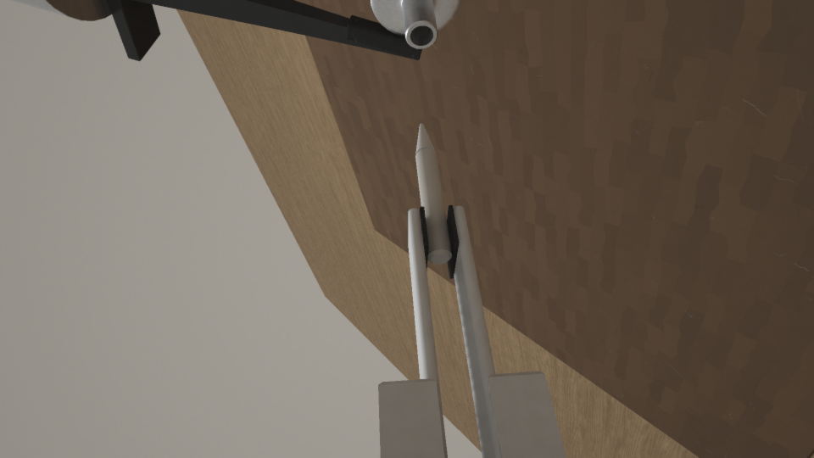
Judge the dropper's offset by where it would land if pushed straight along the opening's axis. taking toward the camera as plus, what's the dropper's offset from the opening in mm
-32 mm
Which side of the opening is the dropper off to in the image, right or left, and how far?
Left, 4 mm
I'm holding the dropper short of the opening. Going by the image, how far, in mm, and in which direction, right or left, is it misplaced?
4 mm, left
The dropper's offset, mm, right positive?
-4 mm
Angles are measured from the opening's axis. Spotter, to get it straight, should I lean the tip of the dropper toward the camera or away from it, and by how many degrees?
Toward the camera, 7.9°
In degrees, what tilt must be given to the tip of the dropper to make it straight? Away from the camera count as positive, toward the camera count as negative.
-7.9°
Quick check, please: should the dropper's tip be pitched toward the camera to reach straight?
Yes
